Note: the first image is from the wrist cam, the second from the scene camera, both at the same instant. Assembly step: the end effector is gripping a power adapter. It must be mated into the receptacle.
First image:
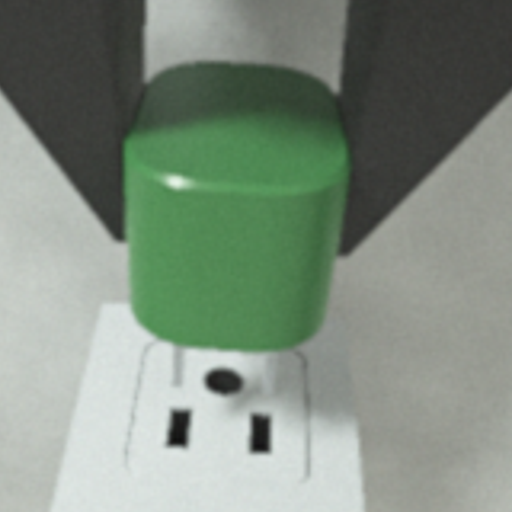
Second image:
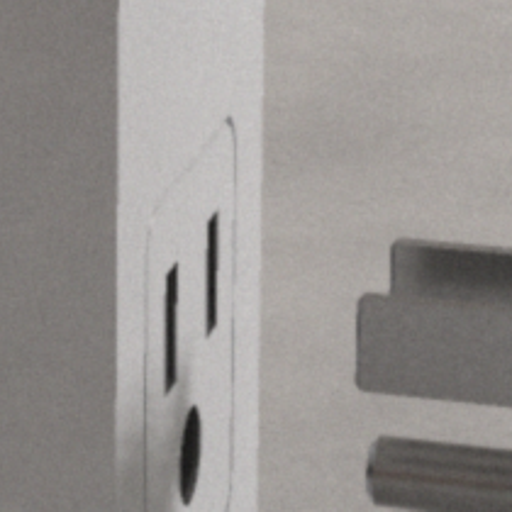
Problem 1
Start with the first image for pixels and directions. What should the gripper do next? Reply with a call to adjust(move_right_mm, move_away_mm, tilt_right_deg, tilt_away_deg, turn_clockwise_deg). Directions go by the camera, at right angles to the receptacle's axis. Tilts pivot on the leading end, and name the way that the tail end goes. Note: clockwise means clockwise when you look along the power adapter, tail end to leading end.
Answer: adjust(0.1, 0.5, 0, 0, 0)

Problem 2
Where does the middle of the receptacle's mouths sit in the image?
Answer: (221, 406)

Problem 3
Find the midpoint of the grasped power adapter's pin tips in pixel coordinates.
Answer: (224, 353)

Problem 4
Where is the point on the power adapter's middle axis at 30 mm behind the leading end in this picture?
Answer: (236, 176)

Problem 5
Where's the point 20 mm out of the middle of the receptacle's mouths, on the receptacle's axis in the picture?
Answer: (228, 310)

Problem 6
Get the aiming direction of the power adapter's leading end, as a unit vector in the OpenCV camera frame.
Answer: [-0.02, 0.74, 0.68]

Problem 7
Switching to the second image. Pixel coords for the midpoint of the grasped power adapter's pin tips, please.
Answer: (372, 385)

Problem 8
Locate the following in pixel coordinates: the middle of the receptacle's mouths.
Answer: (191, 373)

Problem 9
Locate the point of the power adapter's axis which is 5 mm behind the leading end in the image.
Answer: (449, 394)

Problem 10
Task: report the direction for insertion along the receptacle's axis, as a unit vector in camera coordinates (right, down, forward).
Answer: [-0.91, -0.05, 0.41]

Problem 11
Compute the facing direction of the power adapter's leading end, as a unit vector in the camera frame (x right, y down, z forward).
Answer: [-0.91, -0.05, 0.41]

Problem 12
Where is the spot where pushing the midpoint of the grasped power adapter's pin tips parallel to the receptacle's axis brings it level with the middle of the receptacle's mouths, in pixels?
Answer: (191, 366)

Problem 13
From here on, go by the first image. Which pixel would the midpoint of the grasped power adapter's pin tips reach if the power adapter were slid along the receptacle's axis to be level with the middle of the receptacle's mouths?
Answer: (220, 408)
